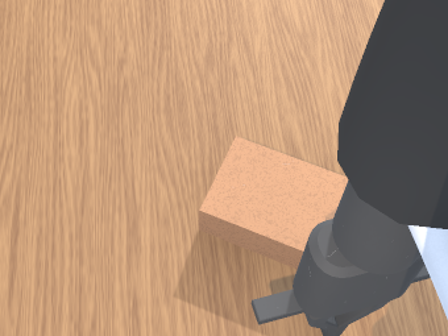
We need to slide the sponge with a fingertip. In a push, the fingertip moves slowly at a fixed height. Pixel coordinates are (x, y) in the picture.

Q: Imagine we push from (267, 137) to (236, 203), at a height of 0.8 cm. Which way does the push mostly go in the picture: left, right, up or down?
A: down

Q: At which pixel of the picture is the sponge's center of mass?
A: (284, 208)

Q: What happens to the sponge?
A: It slides, and turns counterclockwise by about 35° (seen from above).
